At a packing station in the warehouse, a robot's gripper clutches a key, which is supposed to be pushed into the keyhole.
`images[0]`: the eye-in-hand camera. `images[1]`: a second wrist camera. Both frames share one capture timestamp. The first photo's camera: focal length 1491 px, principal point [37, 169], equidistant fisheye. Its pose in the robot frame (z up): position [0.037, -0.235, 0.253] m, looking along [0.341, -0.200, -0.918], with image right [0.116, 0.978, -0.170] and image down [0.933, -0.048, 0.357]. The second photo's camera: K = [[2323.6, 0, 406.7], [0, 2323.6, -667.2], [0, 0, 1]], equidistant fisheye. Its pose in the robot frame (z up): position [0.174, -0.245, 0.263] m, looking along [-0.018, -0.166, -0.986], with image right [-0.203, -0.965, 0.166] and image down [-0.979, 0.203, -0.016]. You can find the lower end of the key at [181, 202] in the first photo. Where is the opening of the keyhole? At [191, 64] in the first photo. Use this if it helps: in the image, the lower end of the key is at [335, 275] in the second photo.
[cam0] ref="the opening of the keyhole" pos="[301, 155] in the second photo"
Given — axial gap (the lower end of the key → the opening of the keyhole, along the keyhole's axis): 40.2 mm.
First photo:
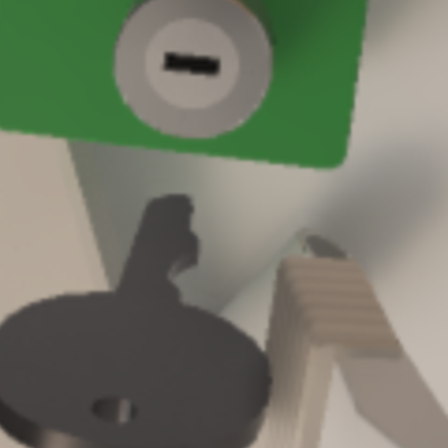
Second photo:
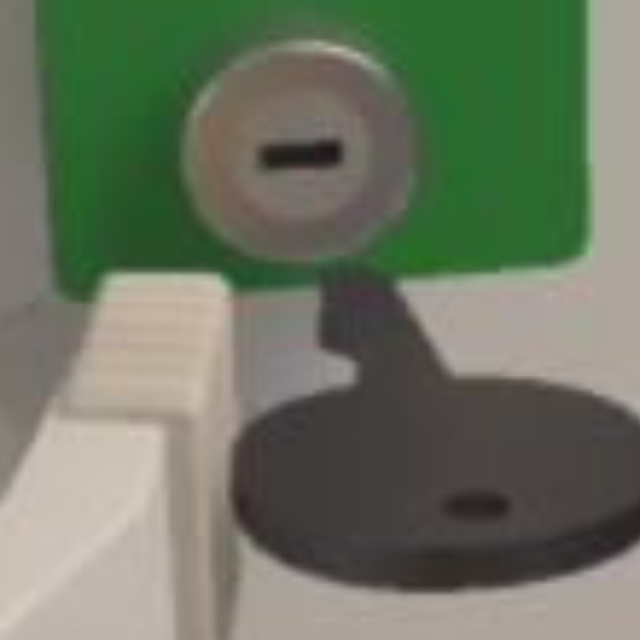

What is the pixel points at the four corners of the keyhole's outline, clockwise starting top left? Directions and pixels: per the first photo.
[164, 51], [220, 58], [218, 76], [162, 70]
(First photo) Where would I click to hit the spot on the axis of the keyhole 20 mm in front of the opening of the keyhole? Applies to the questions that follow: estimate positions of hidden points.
[180, 110]
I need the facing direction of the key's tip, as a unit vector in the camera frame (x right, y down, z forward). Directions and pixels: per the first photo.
[0.21, -0.39, 0.89]
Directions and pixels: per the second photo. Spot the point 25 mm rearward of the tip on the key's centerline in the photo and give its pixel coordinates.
[401, 394]
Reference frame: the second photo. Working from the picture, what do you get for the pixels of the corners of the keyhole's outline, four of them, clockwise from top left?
[258, 144], [342, 139], [343, 166], [260, 172]
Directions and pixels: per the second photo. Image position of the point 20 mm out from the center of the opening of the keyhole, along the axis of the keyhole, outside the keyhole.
[330, 230]
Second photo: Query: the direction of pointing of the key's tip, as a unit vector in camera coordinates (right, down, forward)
[-0.20, 0.06, 0.98]
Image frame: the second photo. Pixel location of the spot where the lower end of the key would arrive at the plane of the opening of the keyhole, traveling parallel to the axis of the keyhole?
[276, 116]
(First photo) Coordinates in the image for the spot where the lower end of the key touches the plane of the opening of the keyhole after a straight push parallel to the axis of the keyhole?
[204, 93]
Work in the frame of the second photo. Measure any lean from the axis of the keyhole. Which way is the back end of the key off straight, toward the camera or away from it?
Toward the camera, by 2°.
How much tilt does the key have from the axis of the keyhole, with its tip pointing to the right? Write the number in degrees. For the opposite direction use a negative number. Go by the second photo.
-3
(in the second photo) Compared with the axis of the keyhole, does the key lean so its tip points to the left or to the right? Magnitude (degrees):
3° left
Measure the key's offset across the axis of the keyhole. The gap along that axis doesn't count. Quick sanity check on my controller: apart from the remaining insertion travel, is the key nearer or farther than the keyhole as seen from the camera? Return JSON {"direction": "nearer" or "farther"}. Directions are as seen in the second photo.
{"direction": "nearer"}
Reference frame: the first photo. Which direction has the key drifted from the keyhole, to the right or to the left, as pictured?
It has drifted to the right.
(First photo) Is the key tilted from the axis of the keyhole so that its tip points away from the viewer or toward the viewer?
Toward
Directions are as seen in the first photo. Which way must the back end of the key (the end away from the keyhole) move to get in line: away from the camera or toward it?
Toward it
